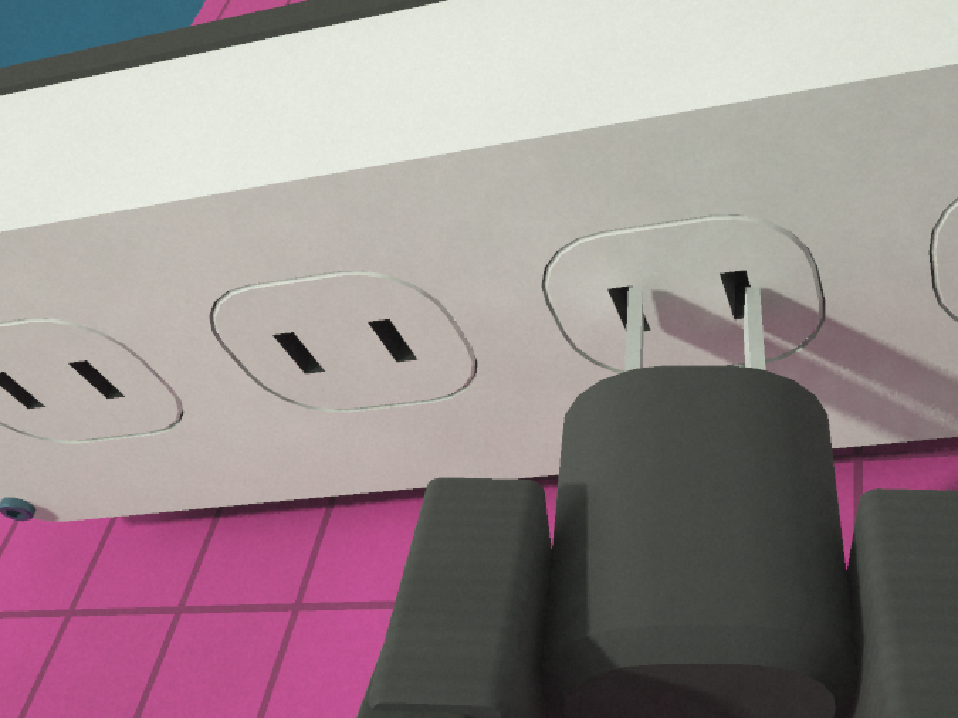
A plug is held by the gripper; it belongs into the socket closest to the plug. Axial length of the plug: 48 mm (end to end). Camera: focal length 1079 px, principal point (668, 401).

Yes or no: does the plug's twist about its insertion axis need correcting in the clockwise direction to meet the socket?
No
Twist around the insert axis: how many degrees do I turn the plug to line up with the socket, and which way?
14°, counterclockwise
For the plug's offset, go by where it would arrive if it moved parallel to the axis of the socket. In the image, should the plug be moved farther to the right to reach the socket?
No
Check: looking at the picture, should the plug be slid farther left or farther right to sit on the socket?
Farther left
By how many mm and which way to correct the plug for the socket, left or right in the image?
1.1 mm left
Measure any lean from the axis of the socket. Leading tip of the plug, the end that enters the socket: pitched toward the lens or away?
Away
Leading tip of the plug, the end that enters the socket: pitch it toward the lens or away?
Toward the lens
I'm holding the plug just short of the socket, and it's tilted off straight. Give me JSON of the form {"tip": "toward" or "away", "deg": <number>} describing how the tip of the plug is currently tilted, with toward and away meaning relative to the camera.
{"tip": "away", "deg": 4}
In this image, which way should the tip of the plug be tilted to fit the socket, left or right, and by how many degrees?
Right, 3 degrees
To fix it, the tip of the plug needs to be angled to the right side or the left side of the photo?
It needs to be angled to the right side.
